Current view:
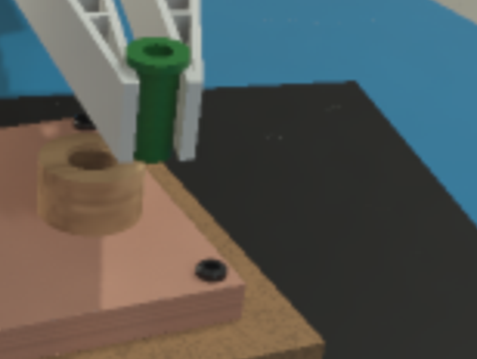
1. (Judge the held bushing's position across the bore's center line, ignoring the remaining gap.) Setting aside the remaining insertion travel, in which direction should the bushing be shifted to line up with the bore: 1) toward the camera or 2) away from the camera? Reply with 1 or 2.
2
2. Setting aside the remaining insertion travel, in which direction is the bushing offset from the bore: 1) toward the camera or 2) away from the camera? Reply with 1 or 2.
1
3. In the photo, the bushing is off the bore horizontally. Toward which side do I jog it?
The left side
